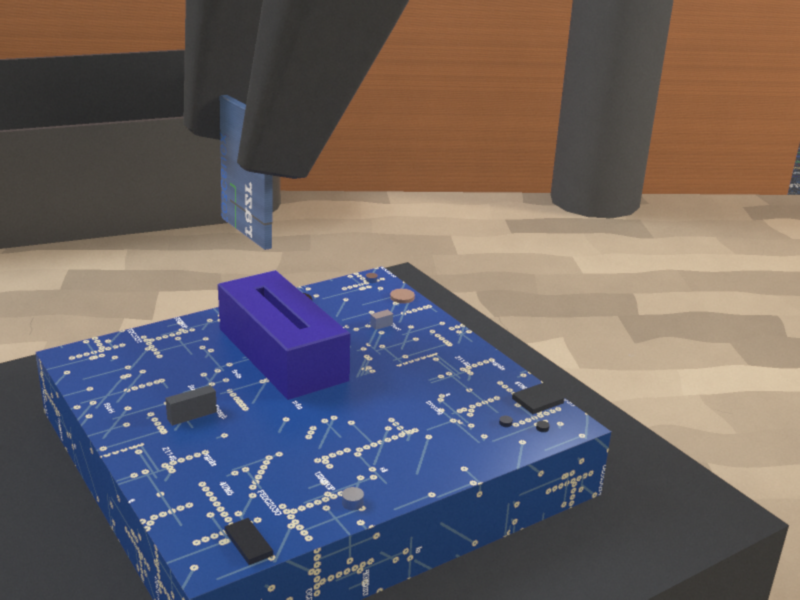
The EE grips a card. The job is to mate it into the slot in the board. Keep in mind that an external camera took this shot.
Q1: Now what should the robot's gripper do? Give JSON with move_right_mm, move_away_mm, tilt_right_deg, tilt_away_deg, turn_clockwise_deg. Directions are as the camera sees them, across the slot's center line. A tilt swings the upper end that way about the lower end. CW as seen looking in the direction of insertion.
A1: {"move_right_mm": 8.1, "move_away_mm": -10.6, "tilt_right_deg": -2, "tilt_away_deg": -3, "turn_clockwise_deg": 1}
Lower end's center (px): (246, 233)
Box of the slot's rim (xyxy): [255, 285, 308, 328]
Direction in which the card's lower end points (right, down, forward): [-0.06, 0.91, 0.42]
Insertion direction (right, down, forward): [-0.04, 0.88, 0.46]
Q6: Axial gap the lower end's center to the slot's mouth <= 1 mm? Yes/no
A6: No
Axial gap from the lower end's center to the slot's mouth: 15.3 mm
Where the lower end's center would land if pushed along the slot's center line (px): (248, 287)
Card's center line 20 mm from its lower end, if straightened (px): (243, 156)
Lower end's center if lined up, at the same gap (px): (280, 250)
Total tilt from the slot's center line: 3.1°
